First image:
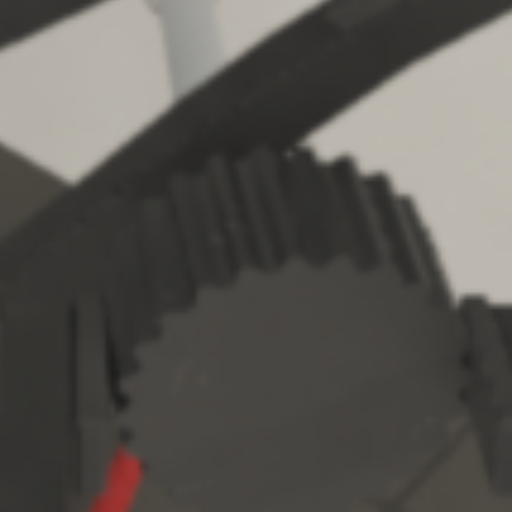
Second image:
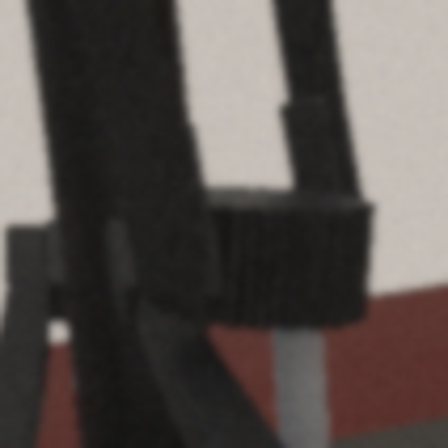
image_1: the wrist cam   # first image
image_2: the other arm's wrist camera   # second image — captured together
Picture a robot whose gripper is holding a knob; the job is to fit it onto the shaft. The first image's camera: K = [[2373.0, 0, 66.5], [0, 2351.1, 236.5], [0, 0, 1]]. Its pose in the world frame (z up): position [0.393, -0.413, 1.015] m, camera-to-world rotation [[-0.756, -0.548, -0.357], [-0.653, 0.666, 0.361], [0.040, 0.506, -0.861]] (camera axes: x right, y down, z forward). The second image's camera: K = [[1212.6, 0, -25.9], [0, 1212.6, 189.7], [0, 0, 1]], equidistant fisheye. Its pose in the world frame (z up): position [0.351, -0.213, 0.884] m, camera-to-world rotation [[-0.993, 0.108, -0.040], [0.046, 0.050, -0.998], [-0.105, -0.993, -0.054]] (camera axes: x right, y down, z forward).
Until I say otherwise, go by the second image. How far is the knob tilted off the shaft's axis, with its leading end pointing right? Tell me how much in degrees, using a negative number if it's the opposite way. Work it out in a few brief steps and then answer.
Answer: Leading end at (258, 308)
10 mm back along its center line: (263, 227)
If it were straight, that would be at (251, 227)
The difference has a component of 11.9 px right
At about 8.26 px/mm, that's 11.9 / 8.26 = 1.4 mm
Its back end leans asin(1.4 / 10) = 8° that way, so its leading end points left
So: -8
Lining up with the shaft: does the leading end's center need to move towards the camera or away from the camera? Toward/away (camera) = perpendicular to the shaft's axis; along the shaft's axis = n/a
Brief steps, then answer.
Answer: The second image: leading end at (258, 308), shaft at (296, 328)
The first image: leading end at (264, 283), shaft at (250, 330)
Let g be the gap along the axis, d the offset away from the second image's camera, and s the offset to the right in the second image
s ≈ -4.5 mm
In the second image it looks 2.7 mm out along the axis: 0.98 g + 0.19 d = 2.7
In the first image it looks 1.8 mm across the axis (right is positive): 0.93 d + 0.37 s = 1.8
Solving: g = 2.0 mm, d = 3.7 mm
So: Towards
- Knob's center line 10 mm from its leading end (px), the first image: (287, 366)
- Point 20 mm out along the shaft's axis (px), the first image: (279, 478)
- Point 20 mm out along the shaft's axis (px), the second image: (283, 159)
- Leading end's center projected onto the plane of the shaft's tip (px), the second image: (259, 325)
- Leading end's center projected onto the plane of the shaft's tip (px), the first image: (261, 269)
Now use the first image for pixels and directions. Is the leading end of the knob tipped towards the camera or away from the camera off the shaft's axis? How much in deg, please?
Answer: 8° towards
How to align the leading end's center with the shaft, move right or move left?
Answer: Left
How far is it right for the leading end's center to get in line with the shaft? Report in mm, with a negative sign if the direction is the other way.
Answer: -1.8
